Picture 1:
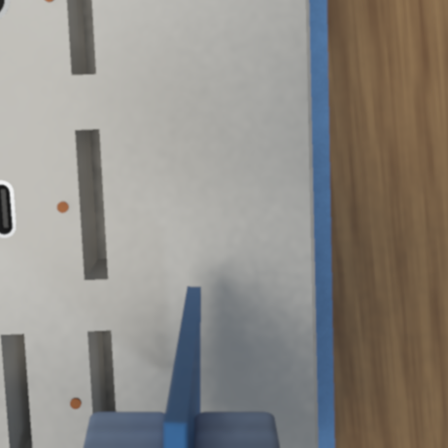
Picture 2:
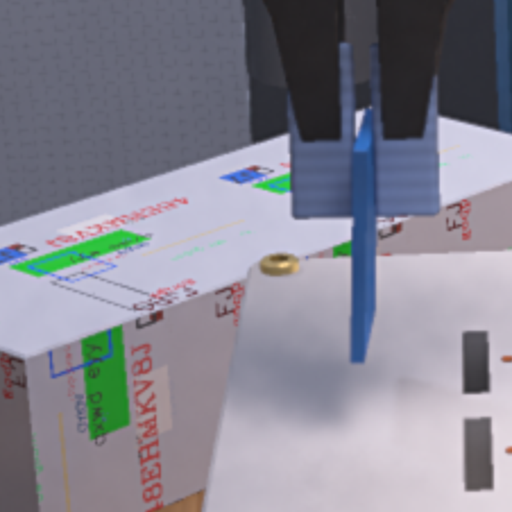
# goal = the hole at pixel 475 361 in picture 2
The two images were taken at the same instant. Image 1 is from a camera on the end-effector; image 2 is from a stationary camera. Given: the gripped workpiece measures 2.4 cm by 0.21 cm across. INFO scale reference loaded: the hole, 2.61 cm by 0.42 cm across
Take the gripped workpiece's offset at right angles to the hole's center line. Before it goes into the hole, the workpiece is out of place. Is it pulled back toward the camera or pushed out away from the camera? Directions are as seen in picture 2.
Pulled back
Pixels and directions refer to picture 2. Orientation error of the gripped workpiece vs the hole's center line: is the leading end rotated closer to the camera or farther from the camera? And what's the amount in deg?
Closer, 2°
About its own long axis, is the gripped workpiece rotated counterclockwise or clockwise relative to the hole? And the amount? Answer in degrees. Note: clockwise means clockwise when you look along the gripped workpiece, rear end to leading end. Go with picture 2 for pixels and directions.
Clockwise, 2°
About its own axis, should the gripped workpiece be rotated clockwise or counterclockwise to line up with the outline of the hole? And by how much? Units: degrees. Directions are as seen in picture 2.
Counterclockwise, 2°
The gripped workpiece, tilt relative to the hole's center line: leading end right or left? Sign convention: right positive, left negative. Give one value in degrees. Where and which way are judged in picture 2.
-4
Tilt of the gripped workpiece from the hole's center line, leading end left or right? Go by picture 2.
Left
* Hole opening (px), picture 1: (103, 401)
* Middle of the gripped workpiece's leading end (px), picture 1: (194, 359)
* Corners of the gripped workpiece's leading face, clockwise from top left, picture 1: (187, 285), (201, 286), (200, 430), (187, 429)
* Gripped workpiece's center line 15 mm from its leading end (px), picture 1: (187, 422)
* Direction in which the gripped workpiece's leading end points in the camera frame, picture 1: [0.06, -0.13, 0.99]
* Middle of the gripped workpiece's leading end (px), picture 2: (363, 337)
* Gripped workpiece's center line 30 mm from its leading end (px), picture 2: (365, 142)
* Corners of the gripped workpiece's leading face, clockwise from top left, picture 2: (361, 311), (375, 312), (364, 364), (349, 363)
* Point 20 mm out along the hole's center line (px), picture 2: (470, 239)
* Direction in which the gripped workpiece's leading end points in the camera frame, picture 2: [-0.05, 0.96, 0.28]
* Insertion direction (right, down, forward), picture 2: [0.01, 0.95, 0.32]
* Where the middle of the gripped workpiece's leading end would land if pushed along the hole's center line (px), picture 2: (366, 396)
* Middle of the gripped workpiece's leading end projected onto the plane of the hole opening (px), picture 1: (193, 332)
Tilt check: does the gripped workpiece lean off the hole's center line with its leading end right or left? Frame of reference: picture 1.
Right
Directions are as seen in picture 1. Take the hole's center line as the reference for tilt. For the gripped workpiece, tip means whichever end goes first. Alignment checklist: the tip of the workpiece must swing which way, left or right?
left
